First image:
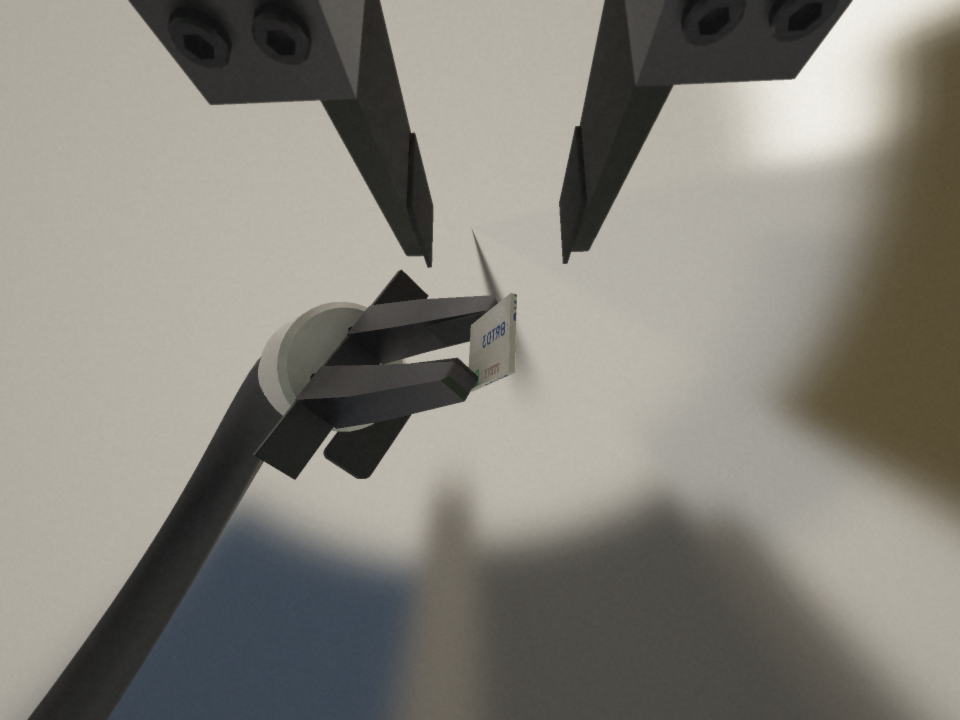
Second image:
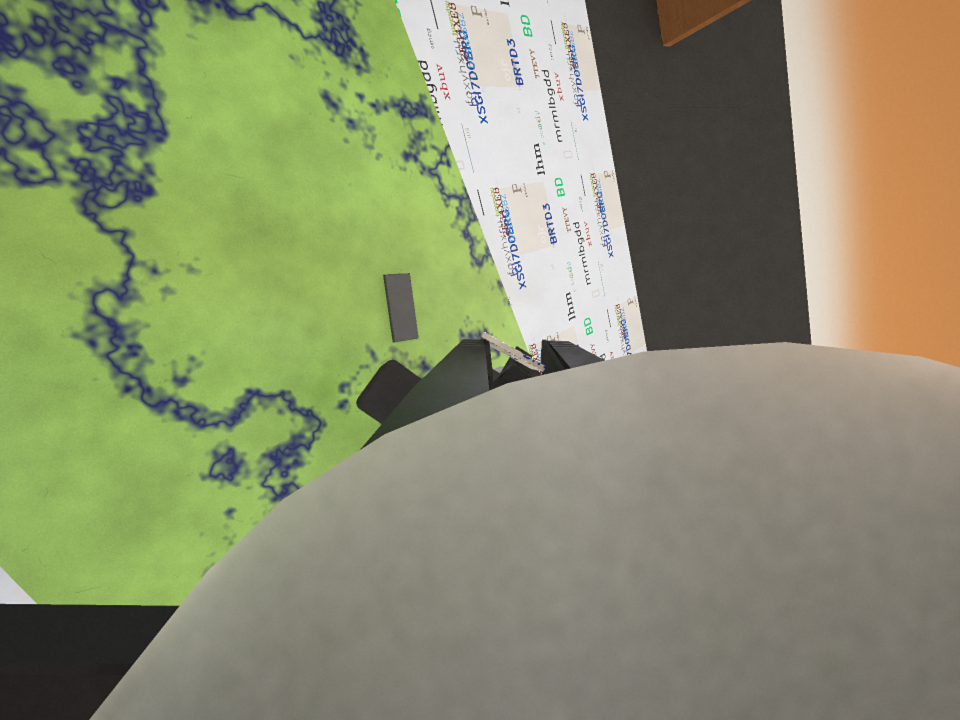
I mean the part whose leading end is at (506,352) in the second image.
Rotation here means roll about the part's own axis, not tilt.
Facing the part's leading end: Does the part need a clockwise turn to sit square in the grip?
Yes
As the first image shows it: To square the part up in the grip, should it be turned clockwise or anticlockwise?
Clockwise
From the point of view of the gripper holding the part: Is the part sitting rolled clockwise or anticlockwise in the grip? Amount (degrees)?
Clockwise, 28°
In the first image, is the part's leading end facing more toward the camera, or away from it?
Toward
